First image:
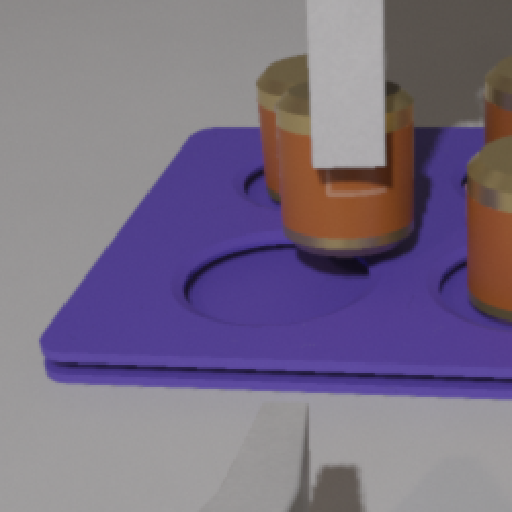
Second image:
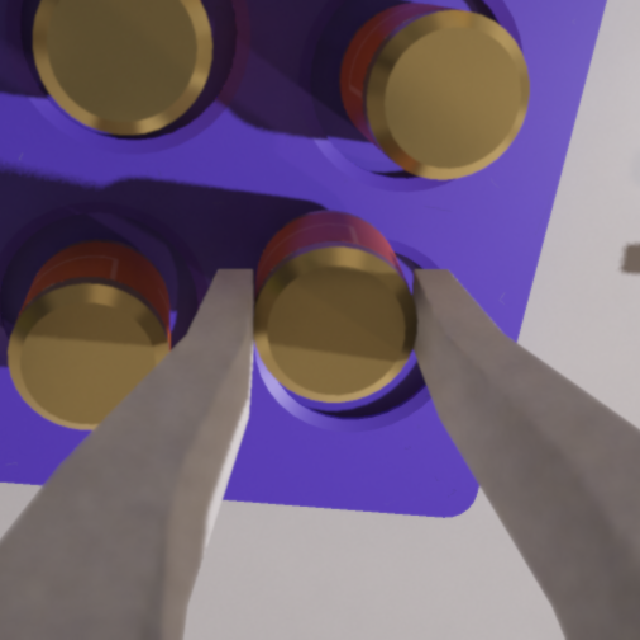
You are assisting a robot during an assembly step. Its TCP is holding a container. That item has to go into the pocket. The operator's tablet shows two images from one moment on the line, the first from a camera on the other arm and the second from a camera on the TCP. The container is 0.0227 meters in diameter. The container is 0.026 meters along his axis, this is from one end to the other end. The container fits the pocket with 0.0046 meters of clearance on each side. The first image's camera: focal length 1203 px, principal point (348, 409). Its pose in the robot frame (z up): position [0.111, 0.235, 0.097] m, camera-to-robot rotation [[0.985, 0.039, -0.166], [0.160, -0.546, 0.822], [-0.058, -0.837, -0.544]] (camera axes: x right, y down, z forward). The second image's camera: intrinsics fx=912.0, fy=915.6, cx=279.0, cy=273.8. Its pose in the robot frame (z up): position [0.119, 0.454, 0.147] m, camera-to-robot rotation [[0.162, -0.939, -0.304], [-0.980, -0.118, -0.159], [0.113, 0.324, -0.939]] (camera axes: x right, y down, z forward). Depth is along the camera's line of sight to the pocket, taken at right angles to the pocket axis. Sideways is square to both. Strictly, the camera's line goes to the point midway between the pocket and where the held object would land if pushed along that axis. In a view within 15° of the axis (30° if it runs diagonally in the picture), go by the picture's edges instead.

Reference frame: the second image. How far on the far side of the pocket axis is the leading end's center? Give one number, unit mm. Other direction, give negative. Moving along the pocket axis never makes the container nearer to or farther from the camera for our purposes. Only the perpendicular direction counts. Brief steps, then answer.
The second image: leading end at (326, 275), pocket at (359, 338)
The first image: leading end at (348, 238), pocket at (276, 274)
Let g be the gap along the axis, d the offset away from the second image's camera, and s the offset to the right in the second image
s ≈ -0.2 mm
In the second image it looks -11.3 mm out along the axis: 0.43 g + 0.9 d = -11.3
In the first image it looks 5.0 mm out along the axis: 0.9 g - 0.16 d - 0.41 s = 5.0
Solving: g = 3.0 mm, d = -14.0 mm
Answer: -14.0
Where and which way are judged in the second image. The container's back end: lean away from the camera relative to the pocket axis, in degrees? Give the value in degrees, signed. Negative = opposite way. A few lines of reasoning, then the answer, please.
Leading end at (326, 275)
20 mm back along its center line: (333, 317)
If it were straight, that would be at (349, 321)
The difference has a component of 10.2 px nearer to the camera
At about 6.48 px/mm, that's 10.2 / 6.48 = 1.6 mm
Its back end leans asin(1.6 / 20) = 5° that way, so its leading end points further from the camera
Answer: -5
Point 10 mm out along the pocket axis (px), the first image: (270, 220)
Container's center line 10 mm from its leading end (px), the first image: (346, 182)
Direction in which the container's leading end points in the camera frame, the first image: [0.03, 0.89, 0.45]
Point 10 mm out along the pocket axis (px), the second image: (371, 362)
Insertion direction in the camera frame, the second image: [-0.11, -0.32, 0.94]
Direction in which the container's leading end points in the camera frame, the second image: [0.00, -0.29, 0.96]
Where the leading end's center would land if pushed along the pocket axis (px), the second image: (323, 269)
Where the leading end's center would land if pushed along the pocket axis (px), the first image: (349, 254)
